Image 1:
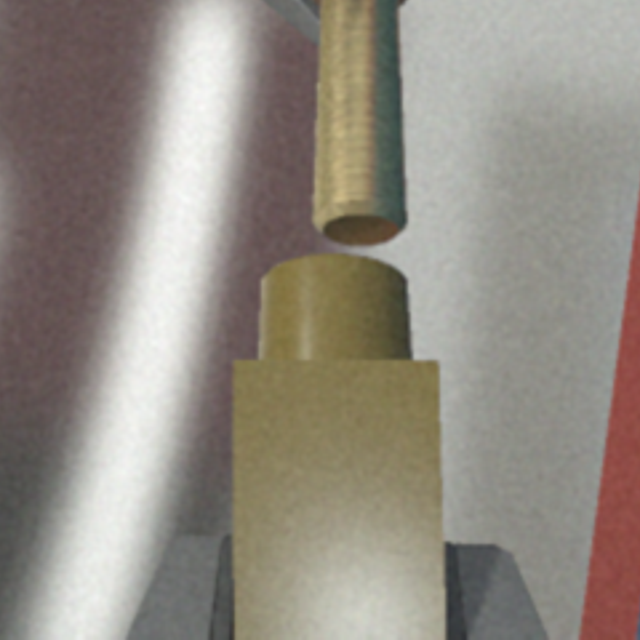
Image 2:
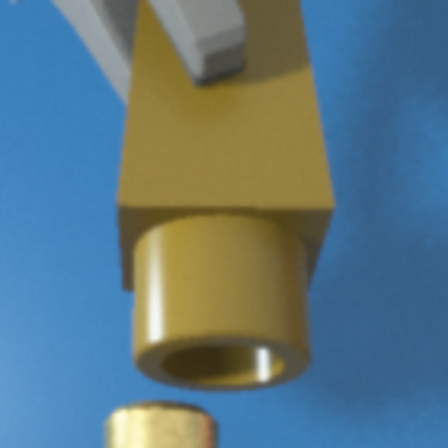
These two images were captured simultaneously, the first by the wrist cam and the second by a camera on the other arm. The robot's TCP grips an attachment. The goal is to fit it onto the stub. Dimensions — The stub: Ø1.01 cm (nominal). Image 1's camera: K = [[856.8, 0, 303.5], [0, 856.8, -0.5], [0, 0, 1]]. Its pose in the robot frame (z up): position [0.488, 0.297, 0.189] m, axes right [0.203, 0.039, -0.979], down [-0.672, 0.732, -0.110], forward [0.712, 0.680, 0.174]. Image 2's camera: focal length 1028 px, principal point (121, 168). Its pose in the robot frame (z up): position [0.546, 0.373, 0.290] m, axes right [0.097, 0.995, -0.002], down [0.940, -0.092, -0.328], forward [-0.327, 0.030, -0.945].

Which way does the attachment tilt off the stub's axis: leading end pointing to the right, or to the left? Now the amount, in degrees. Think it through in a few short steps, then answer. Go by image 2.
Leading end at (221, 365)
20 mm back along its center line: (217, 170)
If it were straight, that would be at (218, 167)
The difference has a component of 0.3 px to the left
At about 10.3 px/mm, that's 0.3 / 10.3 = 0.0 mm
Its back end leans asin(0.0 / 20) = 0° that way
Final answer: 0°
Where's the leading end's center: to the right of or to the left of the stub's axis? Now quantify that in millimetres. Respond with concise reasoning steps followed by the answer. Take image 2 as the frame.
Leading end at (221, 365), stub at (161, 412)
Gap along the axis ≈ 3.6 mm
Pushed straight on, it lands at (222, 405)
Its miss has a component of 60.4 px to the right
Scale that way ≈ 11.44 px/mm
Offset = 60.4 / 11.44 = 5.3 mm
Final answer: Right, 5.3 mm
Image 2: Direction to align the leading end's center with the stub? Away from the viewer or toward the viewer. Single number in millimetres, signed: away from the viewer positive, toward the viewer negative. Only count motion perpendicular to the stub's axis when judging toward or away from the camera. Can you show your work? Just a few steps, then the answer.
Image 2: leading end at (221, 365), stub at (161, 412)
Image 1: leading end at (334, 282), stub at (360, 231)
Let g be the gap along the axis, d the offset away from image 2's camera, and s the offset to the right in image 2
s ≈ 5.3 mm
In image 2 it looks 4.1 mm out along the axis: 0.97 g - 0.26 d + 0.01 s = 4.1
In image 1 it looks -2.8 mm across the axis (right is positive): 1.0 d - 0.05 s = -2.8
Solving: g = 3.5 mm, d = -2.5 mm
Final answer: 2.5
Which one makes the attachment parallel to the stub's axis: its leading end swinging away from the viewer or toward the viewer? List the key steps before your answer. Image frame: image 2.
Leading end at (221, 365)
20 mm back along its center line: (217, 170)
If it were straight, that would be at (218, 167)
The difference has a component of 2.9 px away from the viewer
At about 4.82 px/mm, that's 2.9 / 4.82 = 0.6 mm
Its back end leans asin(0.6 / 20) = 2° that way, so its leading end points toward the viewer
Final answer: Away
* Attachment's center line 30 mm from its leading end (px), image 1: (339, 626)
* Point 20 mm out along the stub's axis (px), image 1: (360, 438)
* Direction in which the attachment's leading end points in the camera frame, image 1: [0.01, -0.77, 0.64]
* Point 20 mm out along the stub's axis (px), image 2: (164, 211)
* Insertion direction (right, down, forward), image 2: [-0.03, 0.88, -0.47]
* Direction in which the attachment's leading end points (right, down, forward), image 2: [-0.03, 0.87, -0.50]
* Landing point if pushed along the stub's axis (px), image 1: (335, 250)
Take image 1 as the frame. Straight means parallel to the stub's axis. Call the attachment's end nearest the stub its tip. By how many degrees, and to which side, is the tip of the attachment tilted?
2° to the left
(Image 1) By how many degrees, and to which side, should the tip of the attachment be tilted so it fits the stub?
2° to the right
